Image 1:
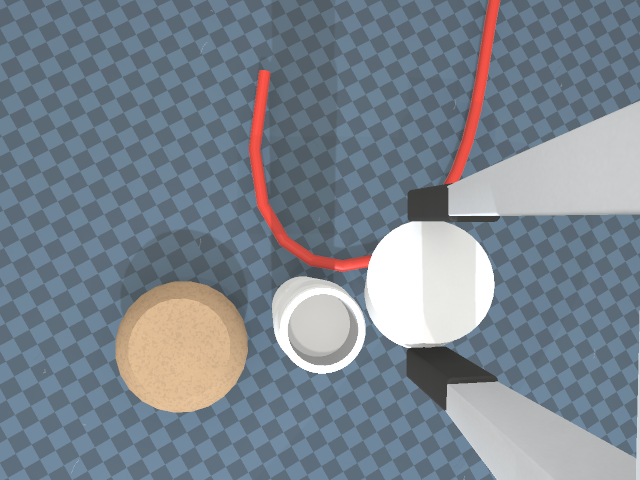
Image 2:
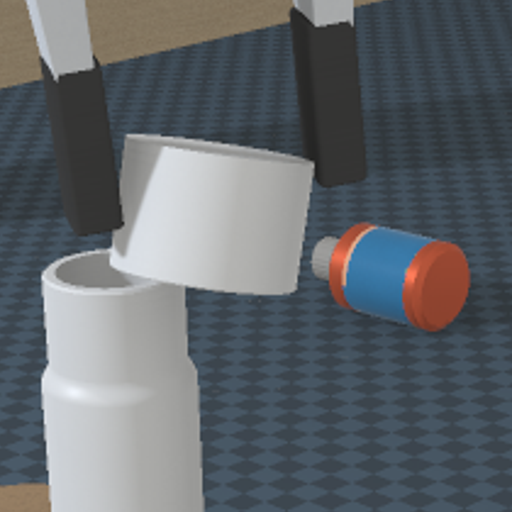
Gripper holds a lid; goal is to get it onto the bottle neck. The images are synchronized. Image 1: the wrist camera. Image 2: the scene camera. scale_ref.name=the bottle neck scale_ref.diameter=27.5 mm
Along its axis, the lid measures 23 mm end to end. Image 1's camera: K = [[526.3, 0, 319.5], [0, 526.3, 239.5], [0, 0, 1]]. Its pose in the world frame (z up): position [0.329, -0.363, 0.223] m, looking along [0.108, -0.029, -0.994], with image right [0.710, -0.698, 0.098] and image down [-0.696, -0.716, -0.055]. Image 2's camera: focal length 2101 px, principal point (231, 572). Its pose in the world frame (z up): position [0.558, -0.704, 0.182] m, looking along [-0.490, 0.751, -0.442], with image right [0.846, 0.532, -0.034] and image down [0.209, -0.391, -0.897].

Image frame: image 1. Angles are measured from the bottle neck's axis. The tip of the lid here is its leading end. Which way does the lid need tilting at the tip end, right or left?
Left

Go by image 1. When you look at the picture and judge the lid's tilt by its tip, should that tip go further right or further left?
The tip should go further left.

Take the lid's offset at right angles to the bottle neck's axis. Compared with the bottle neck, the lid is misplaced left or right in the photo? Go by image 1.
Right

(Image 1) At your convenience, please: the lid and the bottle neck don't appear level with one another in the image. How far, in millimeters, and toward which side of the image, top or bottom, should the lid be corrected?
Toward the bottom, 11.4 mm

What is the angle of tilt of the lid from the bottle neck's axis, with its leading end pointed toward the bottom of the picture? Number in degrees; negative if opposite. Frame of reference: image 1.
12.3

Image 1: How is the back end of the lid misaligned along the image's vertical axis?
Tilted up
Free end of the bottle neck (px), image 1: (323, 329)
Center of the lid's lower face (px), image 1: (419, 294)
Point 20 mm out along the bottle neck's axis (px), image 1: (330, 337)
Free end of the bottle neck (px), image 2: (112, 269)
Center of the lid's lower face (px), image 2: (202, 277)
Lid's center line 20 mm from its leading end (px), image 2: (217, 165)
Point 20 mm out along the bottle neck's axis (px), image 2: (106, 167)
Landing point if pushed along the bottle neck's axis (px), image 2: (203, 310)
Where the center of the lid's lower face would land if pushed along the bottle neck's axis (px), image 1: (413, 293)

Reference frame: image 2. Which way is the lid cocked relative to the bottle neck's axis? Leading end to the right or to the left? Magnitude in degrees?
Left, 10.5 degrees

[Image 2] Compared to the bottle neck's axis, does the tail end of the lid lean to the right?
Yes
